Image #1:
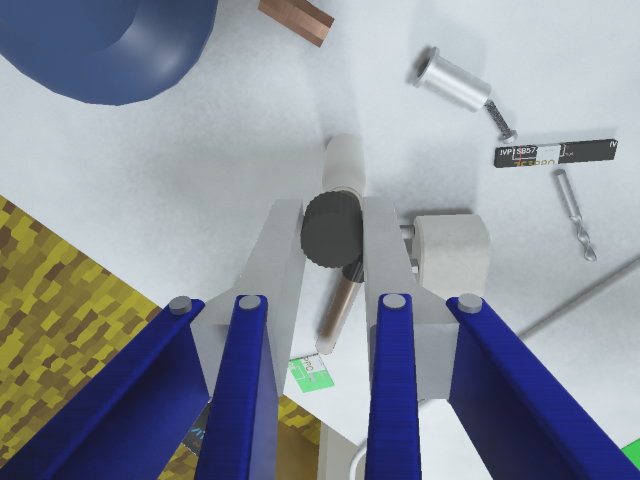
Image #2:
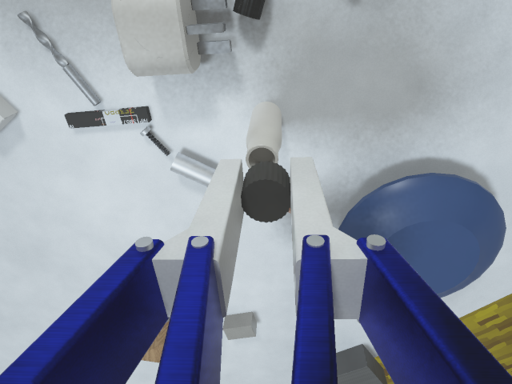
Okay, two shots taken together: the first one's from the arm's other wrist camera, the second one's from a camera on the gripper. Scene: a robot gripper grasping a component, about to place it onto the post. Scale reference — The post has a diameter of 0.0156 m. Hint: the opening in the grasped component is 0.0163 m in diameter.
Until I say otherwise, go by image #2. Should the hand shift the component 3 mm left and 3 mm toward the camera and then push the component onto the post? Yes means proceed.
Yes. It's already straight, so go ahead.
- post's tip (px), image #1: (343, 205)
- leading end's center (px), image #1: (333, 217)
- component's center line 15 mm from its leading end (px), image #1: (332, 239)
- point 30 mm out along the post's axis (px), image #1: (341, 245)
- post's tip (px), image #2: (261, 160)
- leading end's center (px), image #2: (267, 182)
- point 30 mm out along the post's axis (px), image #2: (258, 192)
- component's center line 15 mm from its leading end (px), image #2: (265, 200)
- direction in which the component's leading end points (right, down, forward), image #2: [0.06, -0.50, 0.86]
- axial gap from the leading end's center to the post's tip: 16 mm
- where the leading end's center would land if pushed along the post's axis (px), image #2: (268, 165)
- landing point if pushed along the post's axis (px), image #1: (335, 198)
